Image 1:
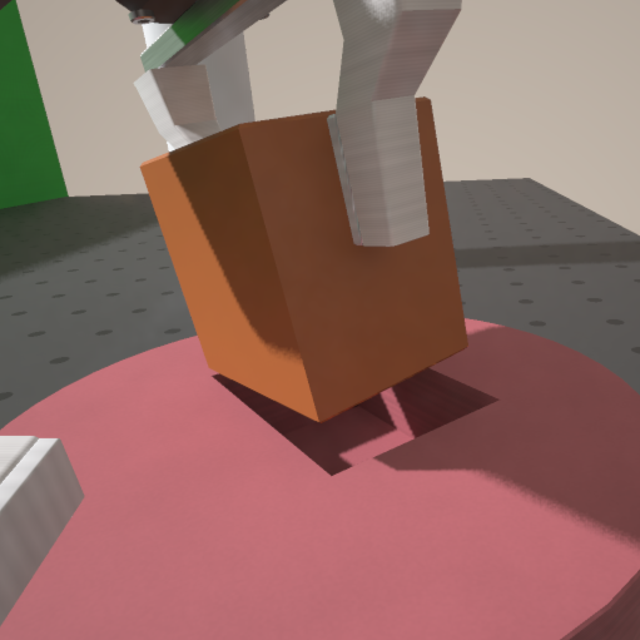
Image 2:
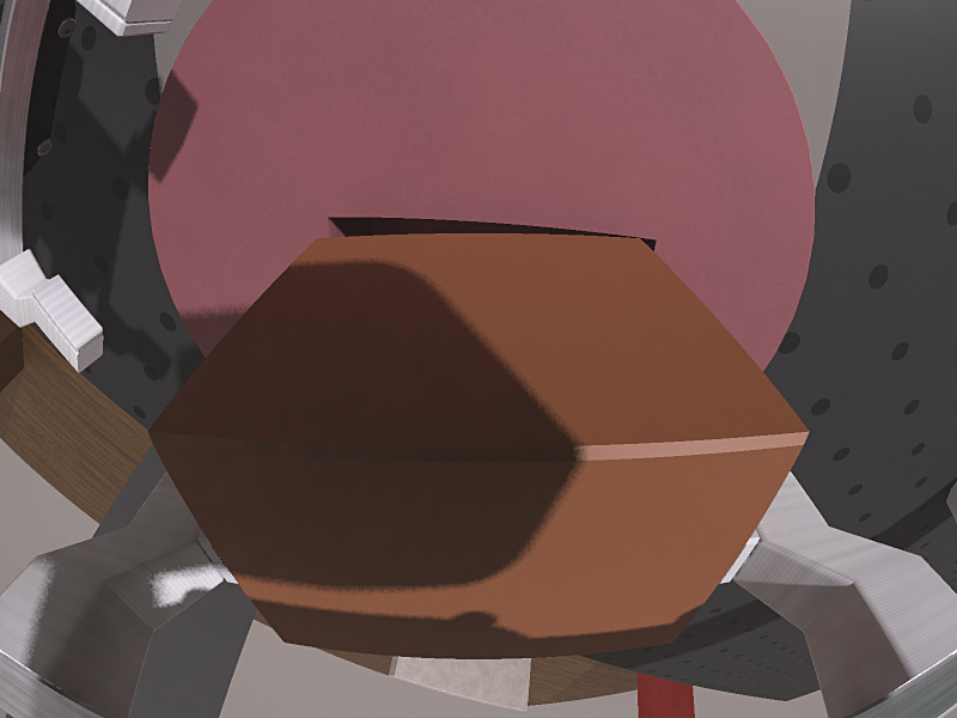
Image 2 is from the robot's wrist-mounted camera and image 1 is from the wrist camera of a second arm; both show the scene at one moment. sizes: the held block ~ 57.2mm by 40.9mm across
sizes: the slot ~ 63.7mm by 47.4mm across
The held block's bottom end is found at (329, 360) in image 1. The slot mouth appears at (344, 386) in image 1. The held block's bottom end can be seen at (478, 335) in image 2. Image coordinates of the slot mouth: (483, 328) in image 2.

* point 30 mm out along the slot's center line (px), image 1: (334, 273)
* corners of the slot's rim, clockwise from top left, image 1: (211, 375), (352, 334), (500, 399), (331, 476)
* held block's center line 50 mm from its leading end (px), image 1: (274, 148)
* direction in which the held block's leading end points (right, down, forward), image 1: [0.19, 0.91, 0.36]
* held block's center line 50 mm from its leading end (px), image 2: (478, 569)
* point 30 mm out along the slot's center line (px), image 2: (464, 431)
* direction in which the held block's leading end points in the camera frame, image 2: [0.00, -0.53, 0.85]
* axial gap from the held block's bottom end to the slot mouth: 8.7 mm
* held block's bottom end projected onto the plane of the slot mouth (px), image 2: (483, 311)
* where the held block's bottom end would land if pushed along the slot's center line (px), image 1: (332, 391)

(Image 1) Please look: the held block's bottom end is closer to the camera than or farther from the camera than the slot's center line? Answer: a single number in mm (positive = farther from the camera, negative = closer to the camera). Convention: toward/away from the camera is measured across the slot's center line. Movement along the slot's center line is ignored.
-2.2

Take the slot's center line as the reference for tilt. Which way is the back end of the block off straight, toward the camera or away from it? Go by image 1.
Away from the camera, by 3°.

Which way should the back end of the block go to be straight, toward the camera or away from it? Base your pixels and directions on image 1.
Toward the camera, by 3°.

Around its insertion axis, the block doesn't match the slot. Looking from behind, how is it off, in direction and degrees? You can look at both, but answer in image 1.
Counter-clockwise by 2°

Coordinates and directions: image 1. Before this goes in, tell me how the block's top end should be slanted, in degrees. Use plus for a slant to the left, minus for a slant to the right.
-8°

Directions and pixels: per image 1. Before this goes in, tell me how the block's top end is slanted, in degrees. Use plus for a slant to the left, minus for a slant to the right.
+8°

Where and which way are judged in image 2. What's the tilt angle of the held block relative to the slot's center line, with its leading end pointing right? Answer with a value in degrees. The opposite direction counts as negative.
-6

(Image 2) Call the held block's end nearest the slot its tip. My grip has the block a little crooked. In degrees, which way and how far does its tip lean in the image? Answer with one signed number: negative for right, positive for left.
6°
